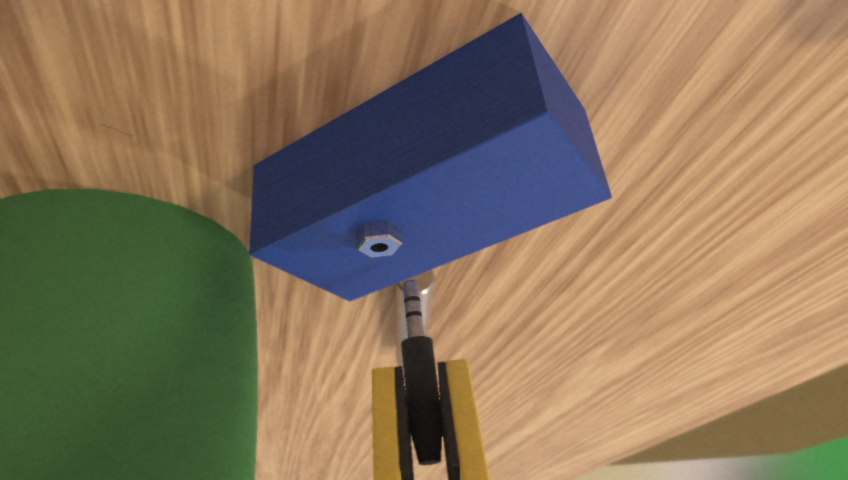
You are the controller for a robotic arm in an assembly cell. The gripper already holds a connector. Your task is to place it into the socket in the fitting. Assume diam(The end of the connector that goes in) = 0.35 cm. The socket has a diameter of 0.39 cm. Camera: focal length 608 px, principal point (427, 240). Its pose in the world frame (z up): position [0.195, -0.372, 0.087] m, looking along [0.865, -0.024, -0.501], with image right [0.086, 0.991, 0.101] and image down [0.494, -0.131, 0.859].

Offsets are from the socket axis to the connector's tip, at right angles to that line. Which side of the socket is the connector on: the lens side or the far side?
the far side
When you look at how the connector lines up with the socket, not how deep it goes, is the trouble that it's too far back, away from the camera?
Yes
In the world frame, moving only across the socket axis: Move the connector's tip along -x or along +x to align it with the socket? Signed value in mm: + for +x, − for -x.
-9.3
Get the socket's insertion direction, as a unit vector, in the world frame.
[0.00, 0.00, -1.00]
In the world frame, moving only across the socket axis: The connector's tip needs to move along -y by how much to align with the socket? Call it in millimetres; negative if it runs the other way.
5.1
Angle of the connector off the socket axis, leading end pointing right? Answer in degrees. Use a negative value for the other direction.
-1
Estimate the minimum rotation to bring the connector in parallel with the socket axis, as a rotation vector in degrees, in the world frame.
[1, 0, 0]
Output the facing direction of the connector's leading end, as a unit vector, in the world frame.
[0.00, -0.01, -1.00]
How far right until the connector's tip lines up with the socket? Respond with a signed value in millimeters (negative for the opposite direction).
-6.0
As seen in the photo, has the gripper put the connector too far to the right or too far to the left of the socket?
It has put it too far to the right.
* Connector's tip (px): (410, 282)
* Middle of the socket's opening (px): (379, 247)
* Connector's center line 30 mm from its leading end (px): (425, 418)
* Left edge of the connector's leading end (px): (404, 282)
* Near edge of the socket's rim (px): (378, 242)
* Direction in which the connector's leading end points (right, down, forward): [-0.11, -0.86, 0.50]
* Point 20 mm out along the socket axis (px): (385, 336)
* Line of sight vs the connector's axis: 64°
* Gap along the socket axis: 4.4 mm
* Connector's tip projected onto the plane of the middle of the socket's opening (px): (408, 264)
